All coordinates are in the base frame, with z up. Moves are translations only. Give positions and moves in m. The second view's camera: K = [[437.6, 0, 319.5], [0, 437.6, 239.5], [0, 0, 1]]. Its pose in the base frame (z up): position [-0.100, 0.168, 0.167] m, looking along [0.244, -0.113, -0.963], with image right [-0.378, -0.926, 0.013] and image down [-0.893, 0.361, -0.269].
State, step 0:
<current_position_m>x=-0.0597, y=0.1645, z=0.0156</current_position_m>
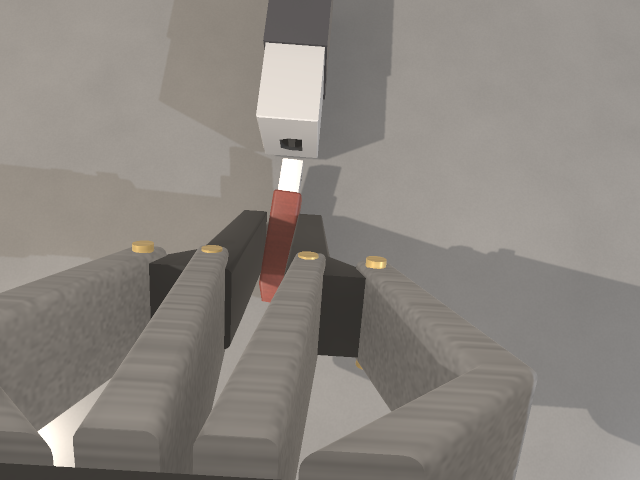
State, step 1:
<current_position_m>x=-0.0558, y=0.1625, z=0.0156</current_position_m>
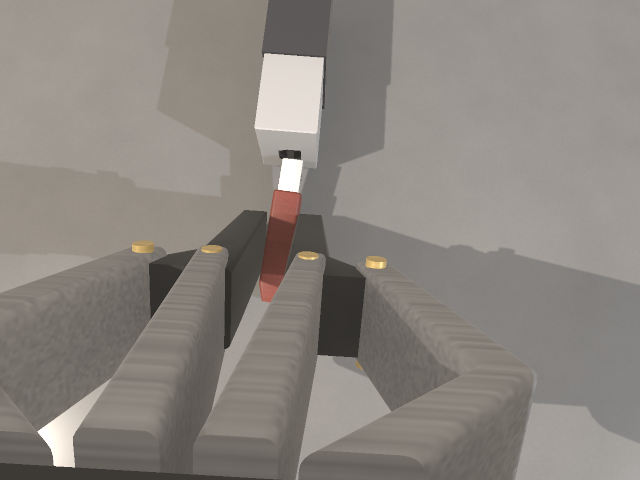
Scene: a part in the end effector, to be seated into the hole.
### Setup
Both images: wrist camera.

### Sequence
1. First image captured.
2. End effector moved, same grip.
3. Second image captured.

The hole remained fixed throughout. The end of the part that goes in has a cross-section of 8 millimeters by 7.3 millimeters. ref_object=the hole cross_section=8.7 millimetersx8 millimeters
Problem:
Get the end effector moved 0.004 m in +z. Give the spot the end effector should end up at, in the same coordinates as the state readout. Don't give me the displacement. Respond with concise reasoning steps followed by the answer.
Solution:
Now at x=-0.0558, y=0.1625, z=0.0156
Move by x=0.0000, y=0.0000, z=0.0040
x: -0.0558 + 0.0000 = -0.0558
y: 0.1625 + 0.0000 = 0.1625
z: 0.0156 + 0.0040 = 0.0196
So: x=-0.0558, y=0.1625, z=0.0196
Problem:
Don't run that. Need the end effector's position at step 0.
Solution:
x=-0.0597, y=0.1645, z=0.0156
